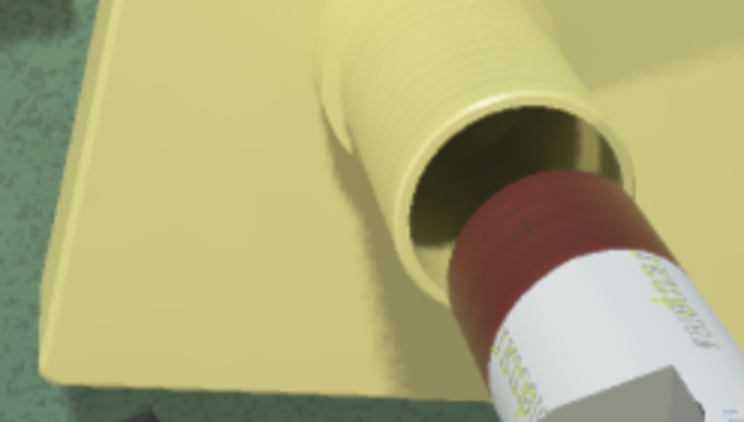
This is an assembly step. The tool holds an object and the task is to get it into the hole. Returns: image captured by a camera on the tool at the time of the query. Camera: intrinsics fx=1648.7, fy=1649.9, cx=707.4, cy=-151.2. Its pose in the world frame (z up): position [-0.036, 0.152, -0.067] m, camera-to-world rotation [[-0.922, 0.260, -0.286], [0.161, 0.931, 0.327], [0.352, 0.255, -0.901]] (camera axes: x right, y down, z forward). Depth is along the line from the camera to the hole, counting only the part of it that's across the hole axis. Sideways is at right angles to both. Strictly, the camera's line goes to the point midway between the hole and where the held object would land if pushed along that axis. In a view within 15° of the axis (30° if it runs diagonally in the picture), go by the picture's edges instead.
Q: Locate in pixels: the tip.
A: (548, 262)
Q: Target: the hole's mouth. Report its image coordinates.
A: (518, 208)
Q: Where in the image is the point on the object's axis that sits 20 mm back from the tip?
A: (614, 377)
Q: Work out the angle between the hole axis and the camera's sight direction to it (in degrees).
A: 31°
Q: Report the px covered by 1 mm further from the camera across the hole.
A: 8.5
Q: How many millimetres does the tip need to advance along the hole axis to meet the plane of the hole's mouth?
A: 5.4 mm
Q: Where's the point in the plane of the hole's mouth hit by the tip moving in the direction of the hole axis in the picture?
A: (534, 237)
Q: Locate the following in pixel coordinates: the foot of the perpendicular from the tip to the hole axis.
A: (532, 232)
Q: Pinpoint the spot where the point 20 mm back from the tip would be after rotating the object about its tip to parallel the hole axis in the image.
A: (607, 370)
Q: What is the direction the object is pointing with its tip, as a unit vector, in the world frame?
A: [0.02, -0.05, -1.00]
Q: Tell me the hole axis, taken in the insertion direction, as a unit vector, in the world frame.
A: [0.00, 0.00, -1.00]
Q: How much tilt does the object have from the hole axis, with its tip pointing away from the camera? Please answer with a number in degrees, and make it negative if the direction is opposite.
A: -3
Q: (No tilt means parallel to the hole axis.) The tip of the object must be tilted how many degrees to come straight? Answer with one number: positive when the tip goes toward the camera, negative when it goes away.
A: -3°
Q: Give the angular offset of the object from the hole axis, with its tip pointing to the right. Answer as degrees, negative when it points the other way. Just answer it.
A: -1
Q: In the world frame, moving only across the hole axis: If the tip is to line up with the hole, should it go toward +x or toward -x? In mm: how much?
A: +x, 0.9 mm
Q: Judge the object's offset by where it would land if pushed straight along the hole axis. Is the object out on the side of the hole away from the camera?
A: Yes
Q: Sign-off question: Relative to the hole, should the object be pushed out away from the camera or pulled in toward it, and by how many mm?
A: In toward the camera, 4.0 mm
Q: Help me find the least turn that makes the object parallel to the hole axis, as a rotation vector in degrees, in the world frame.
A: [3, 1, 0]
